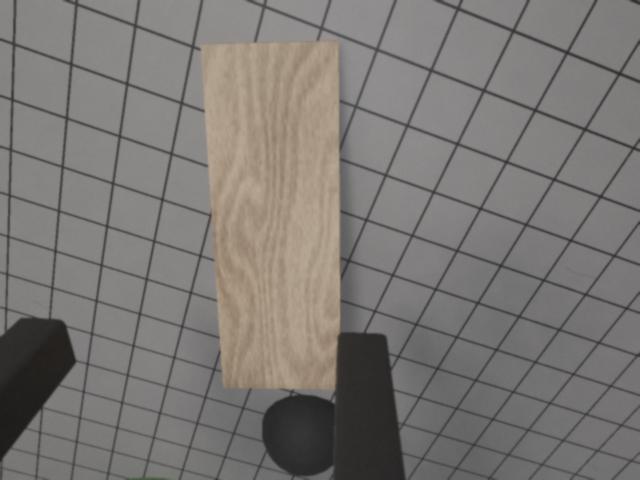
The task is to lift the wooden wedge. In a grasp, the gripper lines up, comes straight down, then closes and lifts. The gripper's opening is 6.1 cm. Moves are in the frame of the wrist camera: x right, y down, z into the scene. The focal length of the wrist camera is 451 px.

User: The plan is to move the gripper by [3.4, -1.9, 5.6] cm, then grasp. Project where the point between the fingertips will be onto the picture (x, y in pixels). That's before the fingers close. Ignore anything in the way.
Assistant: [340, 257]

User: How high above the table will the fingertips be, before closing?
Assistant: 0.7 cm

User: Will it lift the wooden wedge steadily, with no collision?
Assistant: No

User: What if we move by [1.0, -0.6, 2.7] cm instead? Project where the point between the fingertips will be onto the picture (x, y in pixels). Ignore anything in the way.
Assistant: [261, 305]

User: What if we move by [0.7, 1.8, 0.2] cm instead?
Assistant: [236, 423]

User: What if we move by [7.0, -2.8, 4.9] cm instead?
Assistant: [447, 231]

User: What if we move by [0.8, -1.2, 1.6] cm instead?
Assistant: [249, 288]

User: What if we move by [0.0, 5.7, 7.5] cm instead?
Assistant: [252, 447]

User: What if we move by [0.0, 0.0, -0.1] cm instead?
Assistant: [202, 348]

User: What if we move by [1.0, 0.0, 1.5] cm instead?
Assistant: [256, 333]

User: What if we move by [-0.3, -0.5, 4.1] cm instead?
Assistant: [226, 302]
